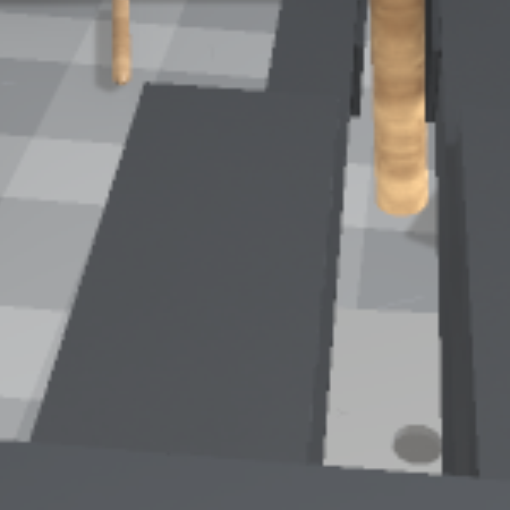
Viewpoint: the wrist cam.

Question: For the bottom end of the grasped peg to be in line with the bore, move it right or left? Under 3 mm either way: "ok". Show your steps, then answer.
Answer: Leading end at [401, 199], bore at [417, 444]
Gap along the axis ≈ 39.8 mm
Pushed straight in, it lands at [385, 435]
Its miss has a component of 33.2 px left
Scale that way ≈ 7.14 px/mm
Offset = 33.2 / 7.14 = 4.6 mm
So: right

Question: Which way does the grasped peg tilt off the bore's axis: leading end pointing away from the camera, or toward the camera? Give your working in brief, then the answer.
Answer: If it were straight, the grasped peg would be seen about 54° from end-on
It's seen about 52° from end-on
Its top leans 54 - 52 = 2° toward the camera, so its leading end points away from the camera
So: away

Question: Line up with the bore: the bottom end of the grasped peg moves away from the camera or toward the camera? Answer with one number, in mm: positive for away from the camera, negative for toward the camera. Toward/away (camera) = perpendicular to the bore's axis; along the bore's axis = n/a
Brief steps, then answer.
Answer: Leading end at [401, 199], bore at [417, 444]
Gap along the axis ≈ 39.8 mm
Pushed straight in, it lands at [385, 435]
Its miss has a component of 5.3 px away from the camera
Scale that way ≈ 5.51 px/mm
Offset = 5.3 / 5.51 = 1.0 mm
So: -1.0

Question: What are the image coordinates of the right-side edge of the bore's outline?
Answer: [443, 447]

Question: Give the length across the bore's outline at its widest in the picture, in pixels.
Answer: 52 px

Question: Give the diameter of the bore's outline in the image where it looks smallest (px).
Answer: 40 px

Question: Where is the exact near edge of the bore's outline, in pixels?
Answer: [416, 464]

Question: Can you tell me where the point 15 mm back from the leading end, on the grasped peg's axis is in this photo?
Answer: [399, 101]

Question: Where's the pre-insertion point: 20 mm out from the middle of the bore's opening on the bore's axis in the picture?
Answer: [427, 329]

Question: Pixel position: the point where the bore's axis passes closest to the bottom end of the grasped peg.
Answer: [437, 207]
